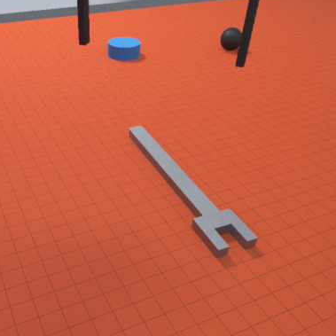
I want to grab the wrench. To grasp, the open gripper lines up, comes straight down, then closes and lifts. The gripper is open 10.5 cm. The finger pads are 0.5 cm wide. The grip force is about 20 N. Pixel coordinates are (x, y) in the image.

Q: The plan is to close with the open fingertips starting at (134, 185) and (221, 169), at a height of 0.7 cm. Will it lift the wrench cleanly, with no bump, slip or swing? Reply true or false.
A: true
